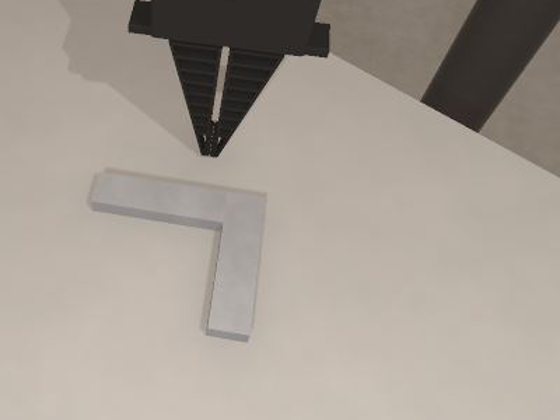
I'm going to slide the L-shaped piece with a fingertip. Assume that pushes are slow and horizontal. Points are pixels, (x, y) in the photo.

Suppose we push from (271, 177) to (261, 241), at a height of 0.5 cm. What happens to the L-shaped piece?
It slides, and turns clockwise by about 25° (seen from above).
